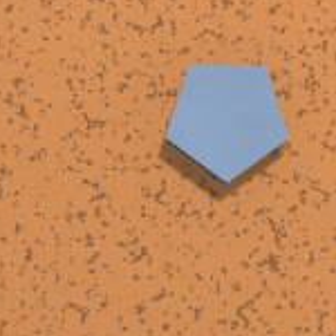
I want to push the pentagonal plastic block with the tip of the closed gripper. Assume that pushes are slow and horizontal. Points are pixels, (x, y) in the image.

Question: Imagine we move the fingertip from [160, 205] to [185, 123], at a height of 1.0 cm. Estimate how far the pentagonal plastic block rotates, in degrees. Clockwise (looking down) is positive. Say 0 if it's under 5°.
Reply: 18
